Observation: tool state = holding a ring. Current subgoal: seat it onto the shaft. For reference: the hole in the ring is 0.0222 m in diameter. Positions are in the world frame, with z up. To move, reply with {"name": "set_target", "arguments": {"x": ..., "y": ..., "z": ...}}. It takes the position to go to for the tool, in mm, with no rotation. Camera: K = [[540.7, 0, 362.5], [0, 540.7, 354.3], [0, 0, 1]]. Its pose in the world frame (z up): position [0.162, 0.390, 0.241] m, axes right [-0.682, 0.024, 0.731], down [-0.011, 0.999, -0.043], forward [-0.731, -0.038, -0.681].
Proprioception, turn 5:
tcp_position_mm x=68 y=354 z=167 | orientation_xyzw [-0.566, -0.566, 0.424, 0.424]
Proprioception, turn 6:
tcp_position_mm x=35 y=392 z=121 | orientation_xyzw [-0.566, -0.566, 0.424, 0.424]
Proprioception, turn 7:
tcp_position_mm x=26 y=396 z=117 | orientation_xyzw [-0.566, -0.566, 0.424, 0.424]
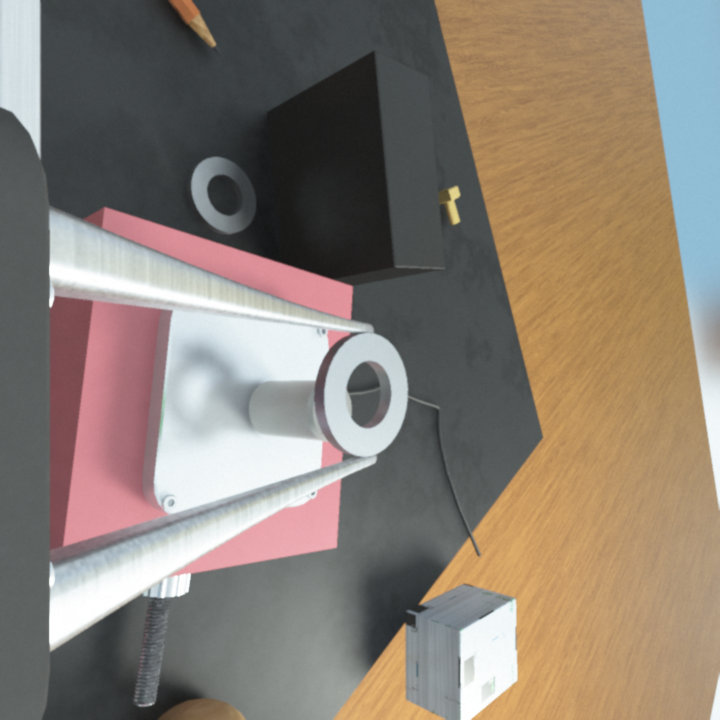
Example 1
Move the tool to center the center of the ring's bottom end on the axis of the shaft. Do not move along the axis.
{"name": "set_target", "arguments": {"x": 27, "y": 402, "z": 117}}
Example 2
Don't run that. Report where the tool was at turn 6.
x=35 y=392 z=121
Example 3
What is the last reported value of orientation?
[-0.566, -0.566, 0.424, 0.424]
